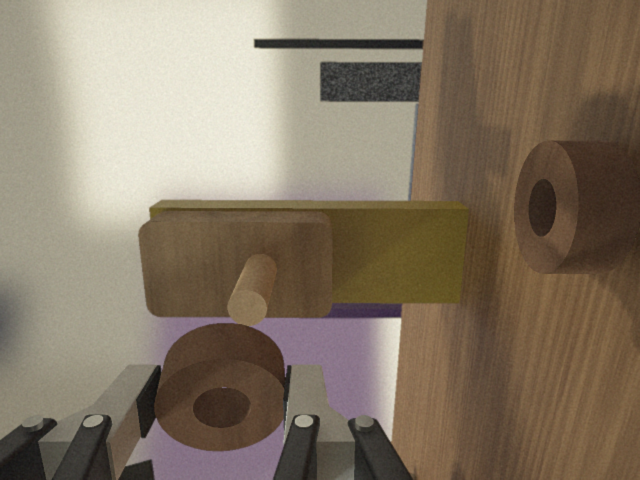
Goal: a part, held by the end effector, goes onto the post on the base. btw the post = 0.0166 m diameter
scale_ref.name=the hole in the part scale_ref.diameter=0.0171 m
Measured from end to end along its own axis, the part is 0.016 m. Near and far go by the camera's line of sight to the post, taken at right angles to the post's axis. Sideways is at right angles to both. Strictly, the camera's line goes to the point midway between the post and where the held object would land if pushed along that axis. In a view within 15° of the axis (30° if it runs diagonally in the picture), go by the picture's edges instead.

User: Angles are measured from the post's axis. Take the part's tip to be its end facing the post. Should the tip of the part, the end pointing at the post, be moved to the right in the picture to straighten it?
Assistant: Yes
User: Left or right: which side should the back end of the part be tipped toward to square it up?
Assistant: Left
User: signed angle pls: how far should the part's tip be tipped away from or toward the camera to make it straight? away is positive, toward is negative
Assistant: +9°
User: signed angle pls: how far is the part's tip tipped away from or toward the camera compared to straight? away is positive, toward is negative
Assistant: -9°
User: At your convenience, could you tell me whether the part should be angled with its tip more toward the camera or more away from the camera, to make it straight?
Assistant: Away
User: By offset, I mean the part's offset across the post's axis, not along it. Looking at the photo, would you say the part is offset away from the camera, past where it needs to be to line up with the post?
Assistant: Yes
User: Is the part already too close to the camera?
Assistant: No
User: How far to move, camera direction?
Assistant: 1 mm toward the camera.
